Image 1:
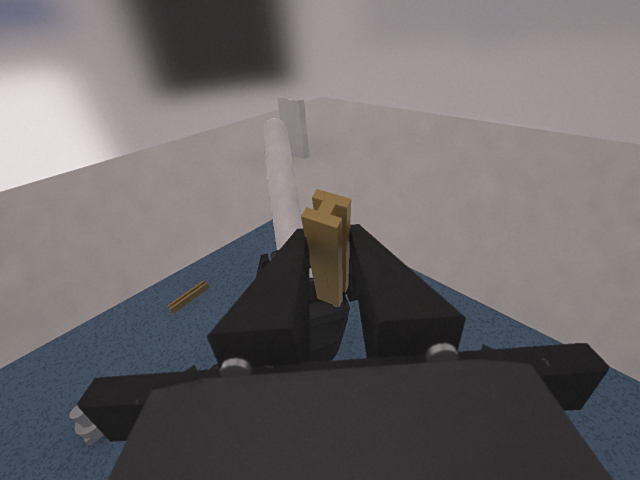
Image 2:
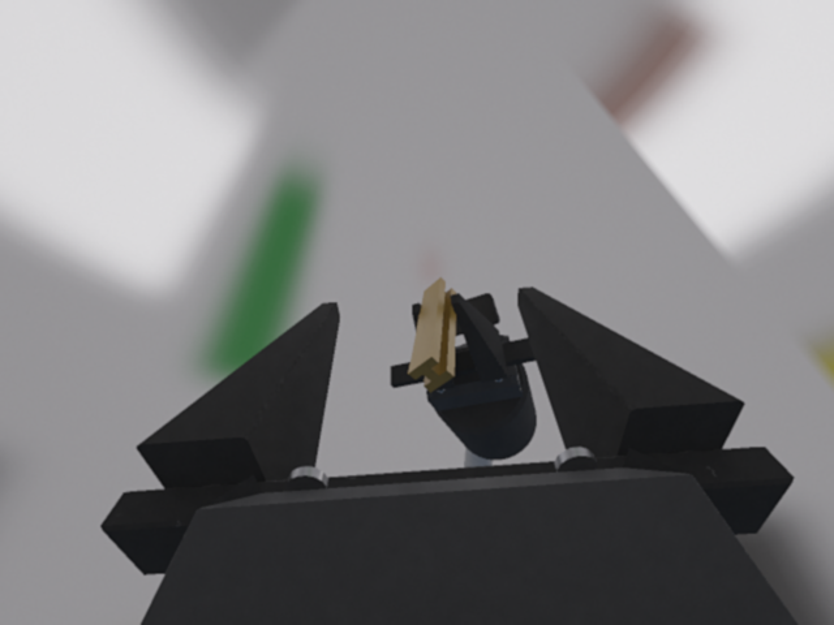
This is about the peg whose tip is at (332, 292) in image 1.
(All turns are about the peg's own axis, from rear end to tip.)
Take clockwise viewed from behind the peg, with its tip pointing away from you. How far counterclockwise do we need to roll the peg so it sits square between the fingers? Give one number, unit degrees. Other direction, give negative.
27
